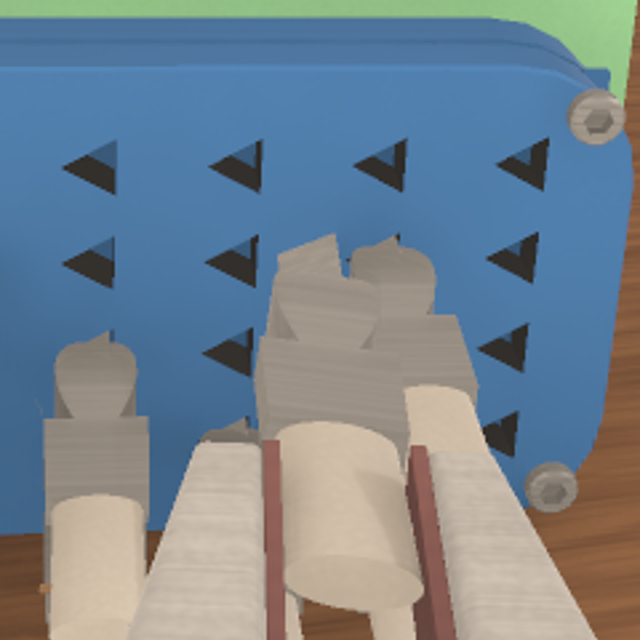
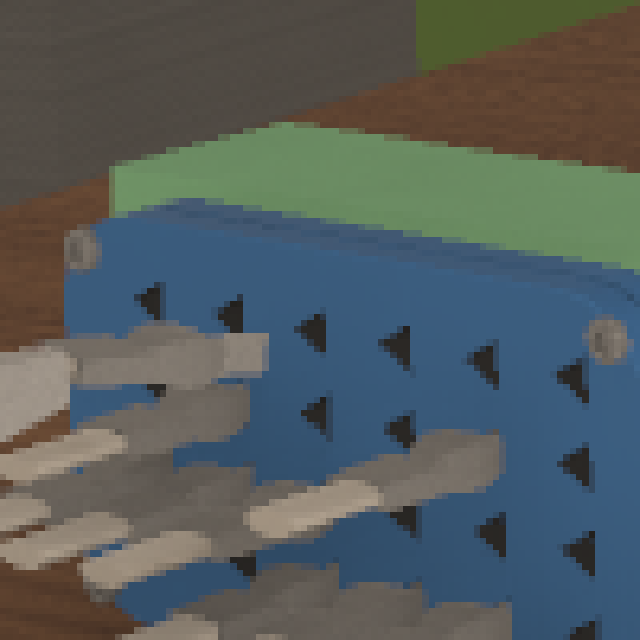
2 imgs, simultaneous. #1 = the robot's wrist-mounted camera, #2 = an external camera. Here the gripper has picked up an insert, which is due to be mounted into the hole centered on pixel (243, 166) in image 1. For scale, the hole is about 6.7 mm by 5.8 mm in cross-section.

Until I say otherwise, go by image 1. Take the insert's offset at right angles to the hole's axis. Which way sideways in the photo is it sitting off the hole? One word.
right
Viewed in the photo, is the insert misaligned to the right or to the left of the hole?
Right
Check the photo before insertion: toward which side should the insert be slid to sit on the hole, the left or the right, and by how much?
The left, 4.6 mm
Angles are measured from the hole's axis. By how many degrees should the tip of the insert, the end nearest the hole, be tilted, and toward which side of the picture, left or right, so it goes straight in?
3° to the left
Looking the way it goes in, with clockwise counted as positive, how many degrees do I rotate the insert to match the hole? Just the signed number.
-6
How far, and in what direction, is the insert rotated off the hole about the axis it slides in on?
6 degrees clockwise
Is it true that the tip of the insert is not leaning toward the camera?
Yes
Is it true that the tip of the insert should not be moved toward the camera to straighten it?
No
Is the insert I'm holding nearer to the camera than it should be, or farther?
It's nearer than it should be.
